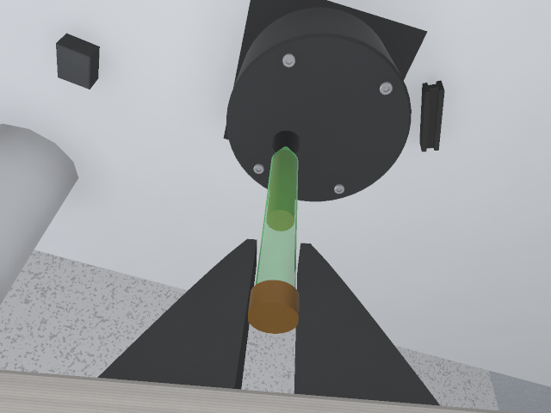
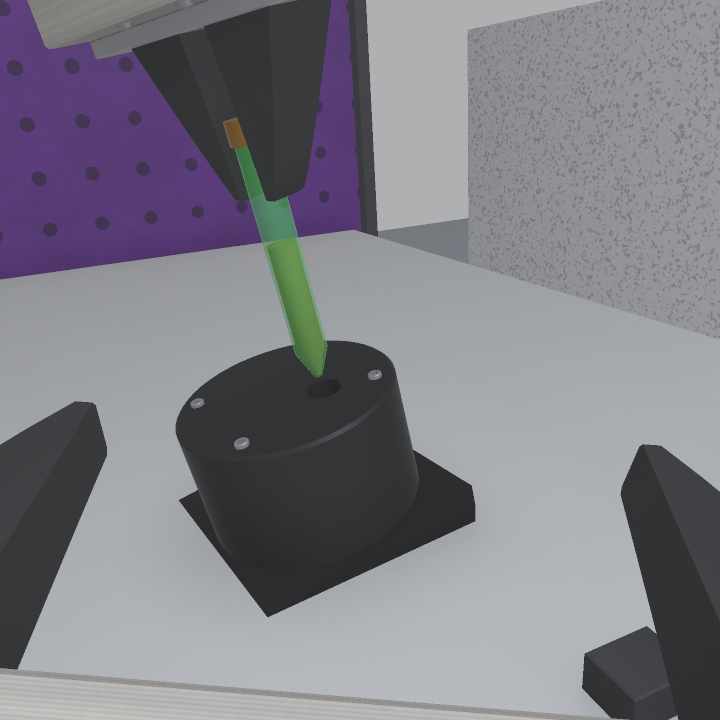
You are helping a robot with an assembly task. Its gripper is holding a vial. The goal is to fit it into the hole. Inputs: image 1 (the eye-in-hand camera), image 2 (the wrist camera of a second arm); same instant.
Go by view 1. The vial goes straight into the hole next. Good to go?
Yes. It's lined up and straight, so guide it straight in.
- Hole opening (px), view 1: [286, 143]
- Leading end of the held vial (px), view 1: [285, 149]
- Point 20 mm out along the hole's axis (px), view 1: [284, 165]
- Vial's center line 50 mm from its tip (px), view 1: [280, 217]
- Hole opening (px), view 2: [323, 388]
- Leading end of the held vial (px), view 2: [318, 375]
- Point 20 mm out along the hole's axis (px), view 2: [310, 342]
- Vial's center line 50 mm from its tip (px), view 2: [283, 249]
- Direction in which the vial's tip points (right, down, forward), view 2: [0.22, 0.87, 0.43]
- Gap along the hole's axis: 6.2 mm
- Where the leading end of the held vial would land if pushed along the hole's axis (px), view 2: [322, 389]
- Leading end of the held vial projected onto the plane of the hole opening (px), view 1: [286, 142]
